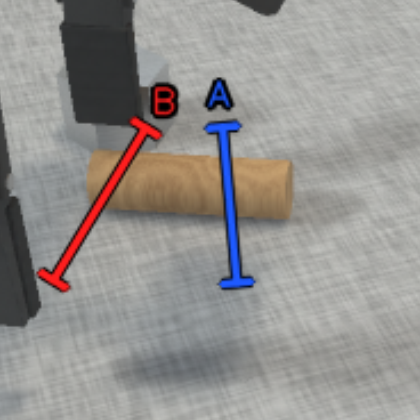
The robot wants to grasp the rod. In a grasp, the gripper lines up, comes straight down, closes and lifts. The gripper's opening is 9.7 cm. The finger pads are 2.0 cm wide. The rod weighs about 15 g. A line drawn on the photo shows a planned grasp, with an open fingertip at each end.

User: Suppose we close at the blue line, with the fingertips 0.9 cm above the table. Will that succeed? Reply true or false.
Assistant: true
